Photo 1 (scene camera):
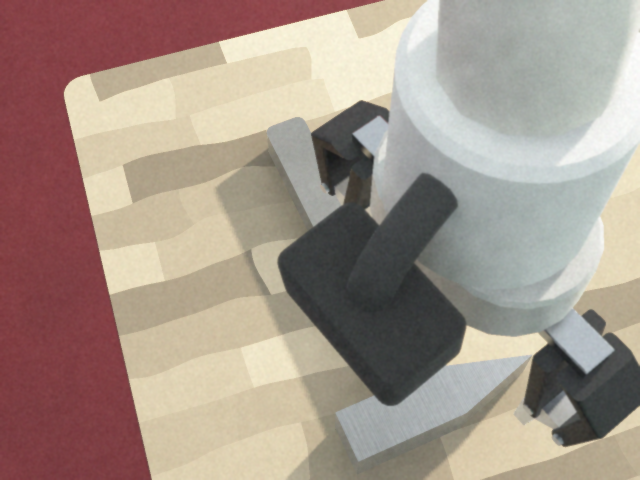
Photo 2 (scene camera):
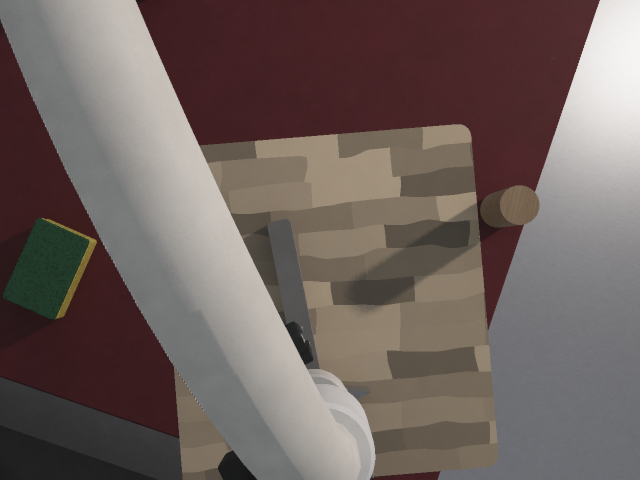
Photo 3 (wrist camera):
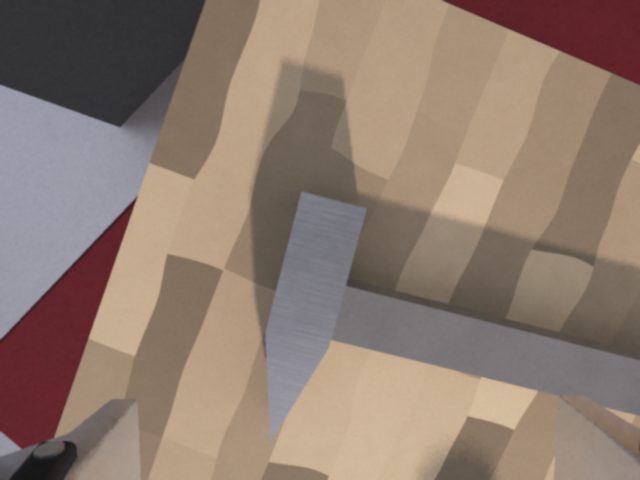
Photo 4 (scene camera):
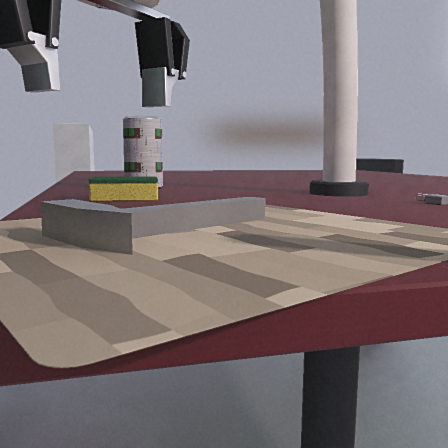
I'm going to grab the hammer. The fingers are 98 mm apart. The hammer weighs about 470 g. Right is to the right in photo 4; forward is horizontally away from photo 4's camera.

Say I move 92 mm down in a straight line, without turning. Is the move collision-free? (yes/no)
no
